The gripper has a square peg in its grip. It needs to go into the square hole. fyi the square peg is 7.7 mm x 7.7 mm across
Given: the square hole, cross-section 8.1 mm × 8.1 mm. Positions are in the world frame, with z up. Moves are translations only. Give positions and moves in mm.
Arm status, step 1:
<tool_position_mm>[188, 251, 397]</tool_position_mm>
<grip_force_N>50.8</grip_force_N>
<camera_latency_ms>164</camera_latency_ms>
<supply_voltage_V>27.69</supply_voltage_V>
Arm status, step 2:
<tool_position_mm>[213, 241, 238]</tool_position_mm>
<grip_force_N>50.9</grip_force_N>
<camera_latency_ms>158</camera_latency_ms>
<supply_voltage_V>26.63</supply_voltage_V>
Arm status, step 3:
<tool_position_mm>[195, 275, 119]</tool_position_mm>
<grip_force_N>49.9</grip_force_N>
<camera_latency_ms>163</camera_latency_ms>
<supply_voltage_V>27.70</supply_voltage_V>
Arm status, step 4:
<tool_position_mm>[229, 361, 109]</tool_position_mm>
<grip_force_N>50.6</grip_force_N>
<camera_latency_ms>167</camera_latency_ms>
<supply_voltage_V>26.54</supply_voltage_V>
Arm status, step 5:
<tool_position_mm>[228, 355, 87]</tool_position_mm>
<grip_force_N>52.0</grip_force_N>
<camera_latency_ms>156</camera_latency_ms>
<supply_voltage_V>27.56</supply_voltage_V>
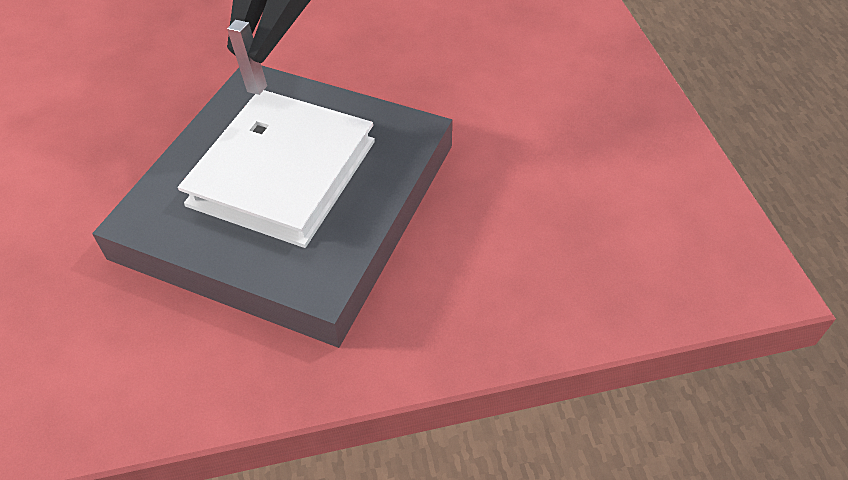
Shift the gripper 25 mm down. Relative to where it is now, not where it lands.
[0, 0, -25]
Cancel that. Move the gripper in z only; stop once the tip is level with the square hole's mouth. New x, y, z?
[228, 355, 61]
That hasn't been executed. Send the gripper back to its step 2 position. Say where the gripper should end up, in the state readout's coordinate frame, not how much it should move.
[213, 241, 238]
